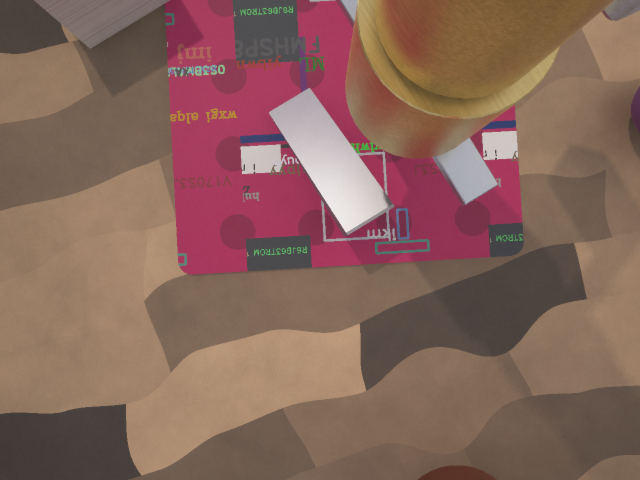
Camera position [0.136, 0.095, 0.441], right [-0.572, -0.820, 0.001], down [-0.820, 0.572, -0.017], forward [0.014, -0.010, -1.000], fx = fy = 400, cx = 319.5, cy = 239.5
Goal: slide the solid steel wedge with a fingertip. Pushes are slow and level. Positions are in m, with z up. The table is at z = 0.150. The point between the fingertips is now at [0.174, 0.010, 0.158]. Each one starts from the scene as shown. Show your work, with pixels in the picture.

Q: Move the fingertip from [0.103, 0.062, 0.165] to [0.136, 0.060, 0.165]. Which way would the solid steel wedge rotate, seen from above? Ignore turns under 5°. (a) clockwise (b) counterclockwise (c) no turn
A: Center of mass: [338, 177]
Path: [387, 259] to [361, 218]
Looking along the push, its line passes 0.001 m left of the center of mass.
That leaves almost no lever to turn it.
Answer: c

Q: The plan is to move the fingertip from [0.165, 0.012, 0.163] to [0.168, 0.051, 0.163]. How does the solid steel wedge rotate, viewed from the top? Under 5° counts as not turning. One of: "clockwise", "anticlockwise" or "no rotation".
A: Center of mass: [338, 177]
Path: [393, 144] to [345, 172]
The line of the push goes through the center of mass.
That leaves almost no lever to turn it.
Answer: no rotation

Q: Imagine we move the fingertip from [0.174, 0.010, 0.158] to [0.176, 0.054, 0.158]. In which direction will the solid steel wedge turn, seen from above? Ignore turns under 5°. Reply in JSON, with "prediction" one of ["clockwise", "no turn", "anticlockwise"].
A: Center of mass: [338, 177]
Path: [387, 135] to [335, 167]
Looking along the push, its line passes 0.008 m right of the center of mass.
Pushing on the right turns it counterclockwise.
Answer: {"prediction": "anticlockwise"}

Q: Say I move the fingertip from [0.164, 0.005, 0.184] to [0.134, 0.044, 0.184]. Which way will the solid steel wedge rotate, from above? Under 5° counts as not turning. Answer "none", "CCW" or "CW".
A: Center of mass: [338, 177]
Path: [409, 131] to [387, 203]
Looking along the push, its line passes 0.035 m left of the center of mass.
Pushing on the left turns it clockwise.
Answer: CW
